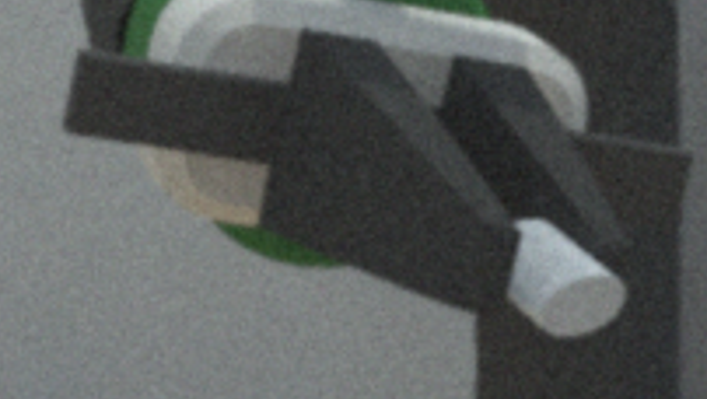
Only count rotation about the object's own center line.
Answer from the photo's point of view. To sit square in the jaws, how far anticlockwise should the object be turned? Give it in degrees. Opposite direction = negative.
-30
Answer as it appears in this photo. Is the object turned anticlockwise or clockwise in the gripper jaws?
anticlockwise
